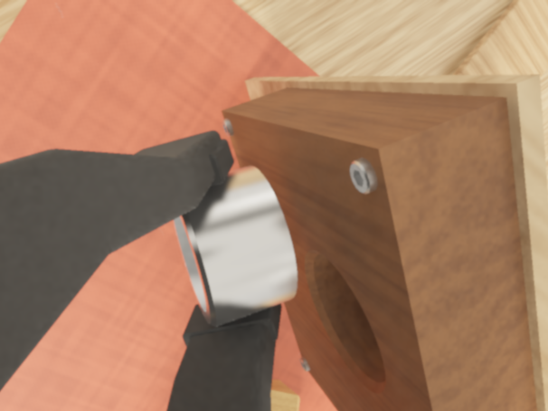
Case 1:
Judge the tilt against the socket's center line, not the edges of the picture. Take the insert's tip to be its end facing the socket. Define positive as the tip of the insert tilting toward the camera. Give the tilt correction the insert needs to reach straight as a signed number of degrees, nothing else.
4
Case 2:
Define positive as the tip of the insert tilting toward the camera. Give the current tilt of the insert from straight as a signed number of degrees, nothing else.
-4
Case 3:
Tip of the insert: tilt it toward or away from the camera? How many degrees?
Toward, 4°
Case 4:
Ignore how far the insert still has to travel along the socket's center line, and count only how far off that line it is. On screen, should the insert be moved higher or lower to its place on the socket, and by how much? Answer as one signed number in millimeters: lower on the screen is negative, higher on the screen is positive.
-29.2 mm
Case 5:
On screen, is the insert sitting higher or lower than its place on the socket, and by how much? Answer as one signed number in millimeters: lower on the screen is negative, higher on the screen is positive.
+29.2 mm
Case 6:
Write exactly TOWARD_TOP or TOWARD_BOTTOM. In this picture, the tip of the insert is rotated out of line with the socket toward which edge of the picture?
TOWARD_BOTTOM
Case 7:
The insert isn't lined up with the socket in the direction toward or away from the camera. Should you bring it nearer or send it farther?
Farther
